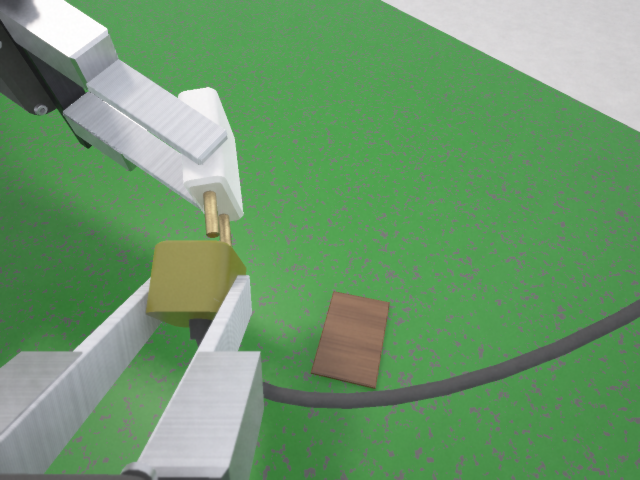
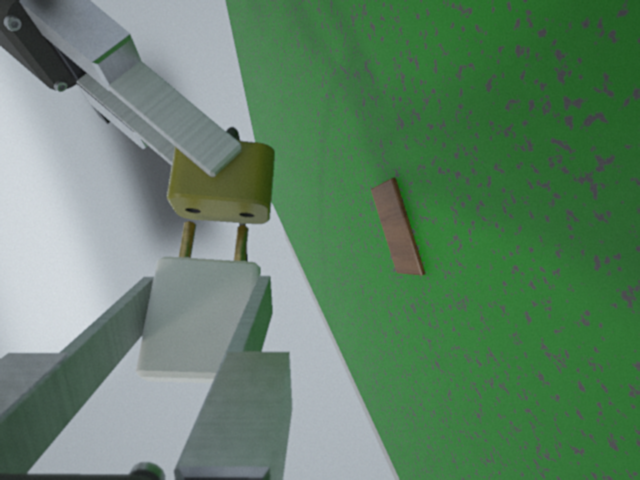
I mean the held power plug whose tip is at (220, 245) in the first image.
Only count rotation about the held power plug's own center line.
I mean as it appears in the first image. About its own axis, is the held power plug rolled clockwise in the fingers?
No
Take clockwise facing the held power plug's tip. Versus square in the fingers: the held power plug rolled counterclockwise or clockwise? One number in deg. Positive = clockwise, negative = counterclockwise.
-10
